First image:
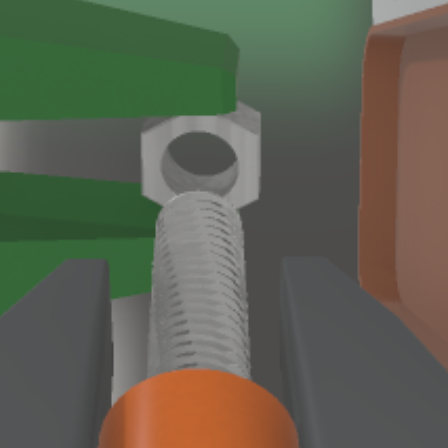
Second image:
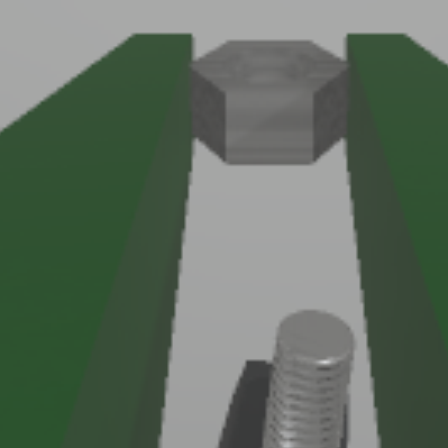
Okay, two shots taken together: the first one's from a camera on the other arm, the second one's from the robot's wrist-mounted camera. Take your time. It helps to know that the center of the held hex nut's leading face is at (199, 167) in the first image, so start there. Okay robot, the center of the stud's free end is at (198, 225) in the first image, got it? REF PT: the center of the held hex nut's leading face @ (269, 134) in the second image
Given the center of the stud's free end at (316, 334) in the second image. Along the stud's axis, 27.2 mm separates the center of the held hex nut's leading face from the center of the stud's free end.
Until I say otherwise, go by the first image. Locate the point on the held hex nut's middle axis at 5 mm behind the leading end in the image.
(202, 152)
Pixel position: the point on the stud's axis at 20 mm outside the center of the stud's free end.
(198, 138)
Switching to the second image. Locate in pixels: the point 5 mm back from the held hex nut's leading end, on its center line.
(269, 93)
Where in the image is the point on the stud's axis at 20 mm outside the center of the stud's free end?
(336, 194)
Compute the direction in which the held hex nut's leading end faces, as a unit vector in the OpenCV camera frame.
[0.00, 0.96, 0.27]
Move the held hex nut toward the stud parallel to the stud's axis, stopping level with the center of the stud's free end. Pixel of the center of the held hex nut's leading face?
(247, 328)
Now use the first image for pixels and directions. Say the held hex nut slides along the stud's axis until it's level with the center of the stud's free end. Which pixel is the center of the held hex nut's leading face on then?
(199, 288)
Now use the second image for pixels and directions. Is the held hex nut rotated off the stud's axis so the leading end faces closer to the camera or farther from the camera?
Closer
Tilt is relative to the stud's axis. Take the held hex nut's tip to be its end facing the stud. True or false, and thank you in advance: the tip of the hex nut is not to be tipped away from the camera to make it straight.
False
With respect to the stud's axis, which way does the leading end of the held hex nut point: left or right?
Right
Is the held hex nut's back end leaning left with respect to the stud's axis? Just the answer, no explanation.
Yes
